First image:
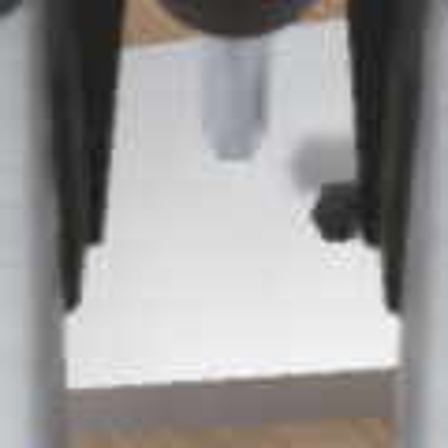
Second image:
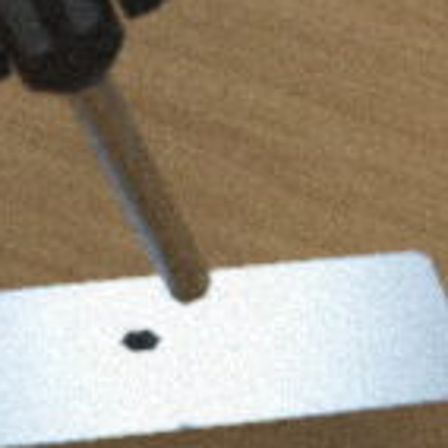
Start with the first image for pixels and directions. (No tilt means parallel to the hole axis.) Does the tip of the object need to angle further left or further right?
Further right

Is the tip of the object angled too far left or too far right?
Too far left

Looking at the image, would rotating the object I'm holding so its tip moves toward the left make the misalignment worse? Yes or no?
Yes

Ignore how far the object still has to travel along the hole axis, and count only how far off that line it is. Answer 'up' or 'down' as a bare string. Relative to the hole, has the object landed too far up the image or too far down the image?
up

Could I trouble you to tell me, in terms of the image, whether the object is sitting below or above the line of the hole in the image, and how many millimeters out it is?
Above, 6.5 mm

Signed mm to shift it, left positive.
-8.2 mm

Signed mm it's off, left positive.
8.2 mm

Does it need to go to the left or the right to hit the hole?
right
